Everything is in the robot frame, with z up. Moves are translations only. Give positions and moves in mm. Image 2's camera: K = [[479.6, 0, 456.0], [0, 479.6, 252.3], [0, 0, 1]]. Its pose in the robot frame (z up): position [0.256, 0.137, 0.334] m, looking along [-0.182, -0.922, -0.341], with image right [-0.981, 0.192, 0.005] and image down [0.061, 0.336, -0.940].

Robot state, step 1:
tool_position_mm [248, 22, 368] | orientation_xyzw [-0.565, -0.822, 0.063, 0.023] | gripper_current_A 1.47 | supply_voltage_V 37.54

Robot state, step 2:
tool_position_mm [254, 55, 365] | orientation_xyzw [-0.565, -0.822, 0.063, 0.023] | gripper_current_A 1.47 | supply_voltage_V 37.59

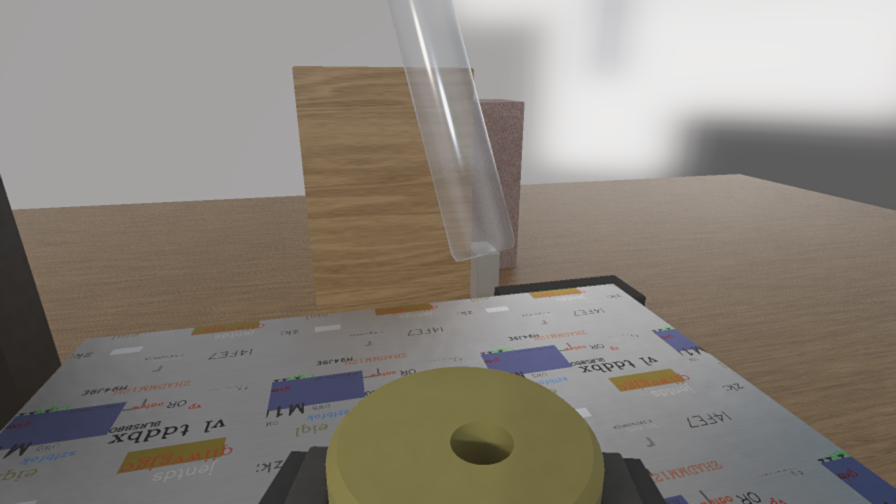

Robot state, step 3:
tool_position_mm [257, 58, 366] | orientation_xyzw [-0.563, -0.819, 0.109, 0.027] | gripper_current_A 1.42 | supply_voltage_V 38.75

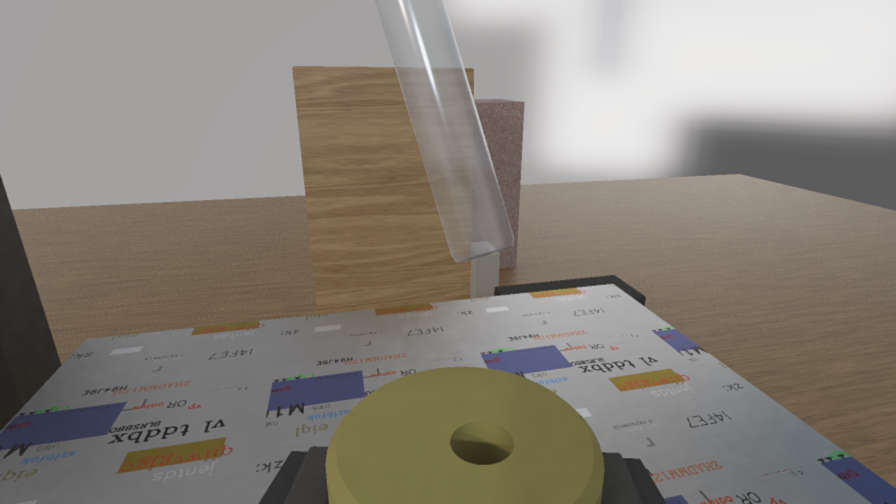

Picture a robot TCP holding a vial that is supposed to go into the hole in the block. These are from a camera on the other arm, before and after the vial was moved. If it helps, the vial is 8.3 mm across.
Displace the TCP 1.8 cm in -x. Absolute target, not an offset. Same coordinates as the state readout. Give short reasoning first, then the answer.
Now at [257, 58, 366]
Move by [-18, 0, 0]
x: 257 - 18 = 239
y: 58 + 0 = 58
z: 366 + 0 = 366
=> [239, 58, 366]
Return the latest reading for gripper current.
1.42 A
